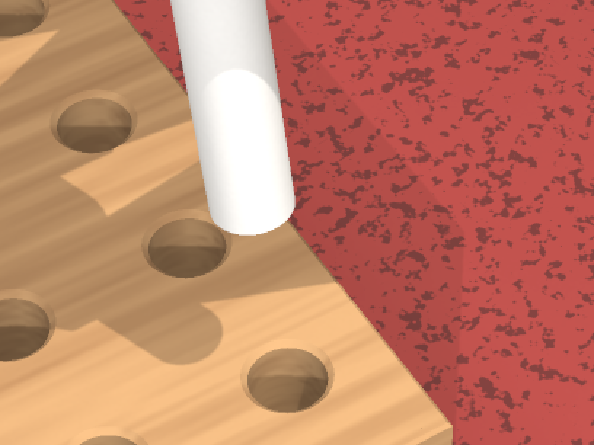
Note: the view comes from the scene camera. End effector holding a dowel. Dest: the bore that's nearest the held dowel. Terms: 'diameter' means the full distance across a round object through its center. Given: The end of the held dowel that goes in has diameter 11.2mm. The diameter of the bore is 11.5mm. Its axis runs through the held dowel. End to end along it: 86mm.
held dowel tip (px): (252, 208)
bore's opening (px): (287, 375)
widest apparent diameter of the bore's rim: 81 px
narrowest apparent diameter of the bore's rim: 64 px
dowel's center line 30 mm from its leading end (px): (223, 32)
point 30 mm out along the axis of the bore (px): (279, 239)
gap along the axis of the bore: 37.6 mm
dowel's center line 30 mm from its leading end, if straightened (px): (241, 45)
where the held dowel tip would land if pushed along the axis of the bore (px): (264, 381)
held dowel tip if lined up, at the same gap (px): (277, 201)
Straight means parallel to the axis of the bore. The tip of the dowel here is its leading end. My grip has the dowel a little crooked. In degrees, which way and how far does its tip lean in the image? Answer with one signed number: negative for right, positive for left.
-4°
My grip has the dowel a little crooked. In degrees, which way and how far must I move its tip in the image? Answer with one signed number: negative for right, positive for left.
4°
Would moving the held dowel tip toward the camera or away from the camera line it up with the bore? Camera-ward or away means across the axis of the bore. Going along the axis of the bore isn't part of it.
away
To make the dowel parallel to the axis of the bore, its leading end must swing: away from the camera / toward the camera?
away
